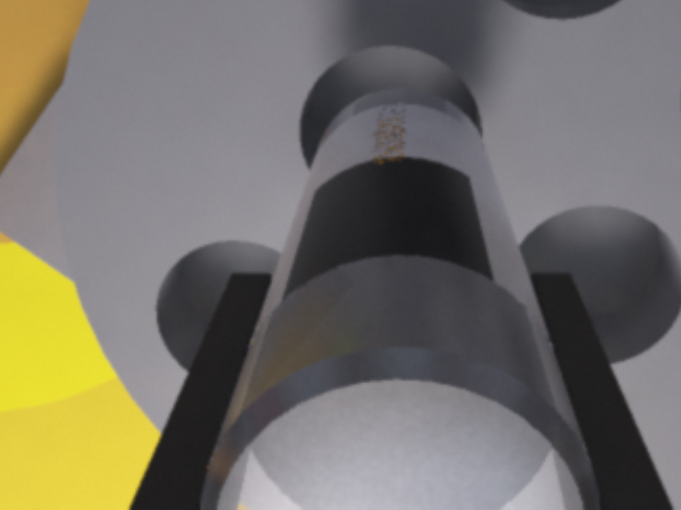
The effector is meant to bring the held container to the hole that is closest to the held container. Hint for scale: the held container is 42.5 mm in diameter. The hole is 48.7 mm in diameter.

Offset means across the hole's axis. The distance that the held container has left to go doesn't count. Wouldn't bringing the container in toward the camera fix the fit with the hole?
Yes

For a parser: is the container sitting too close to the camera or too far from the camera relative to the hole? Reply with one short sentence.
It is too far from the camera.

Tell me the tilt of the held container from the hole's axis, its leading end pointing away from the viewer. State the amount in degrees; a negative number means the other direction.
+1

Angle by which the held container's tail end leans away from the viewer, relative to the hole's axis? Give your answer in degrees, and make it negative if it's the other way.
-1

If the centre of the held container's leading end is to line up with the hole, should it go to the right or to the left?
Left

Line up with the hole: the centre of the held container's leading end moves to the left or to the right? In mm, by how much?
4 mm left

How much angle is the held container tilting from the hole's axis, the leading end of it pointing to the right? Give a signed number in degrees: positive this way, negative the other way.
-2

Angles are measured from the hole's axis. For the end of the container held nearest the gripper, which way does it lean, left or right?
right

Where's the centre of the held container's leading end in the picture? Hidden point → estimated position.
x=401, y=168

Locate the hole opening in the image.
x=390, y=135

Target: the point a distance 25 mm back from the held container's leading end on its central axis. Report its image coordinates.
x=401, y=219

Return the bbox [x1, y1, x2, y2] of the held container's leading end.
[324, 93, 479, 239]

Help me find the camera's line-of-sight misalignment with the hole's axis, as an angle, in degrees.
22

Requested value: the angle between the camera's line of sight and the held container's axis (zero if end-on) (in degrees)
24

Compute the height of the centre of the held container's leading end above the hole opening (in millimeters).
11

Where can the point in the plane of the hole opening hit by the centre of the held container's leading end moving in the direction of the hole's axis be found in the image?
x=403, y=149

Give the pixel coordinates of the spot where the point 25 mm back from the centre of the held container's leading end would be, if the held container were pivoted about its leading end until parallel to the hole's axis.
x=396, y=220

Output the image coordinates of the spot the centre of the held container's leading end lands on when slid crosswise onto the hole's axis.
x=387, y=153
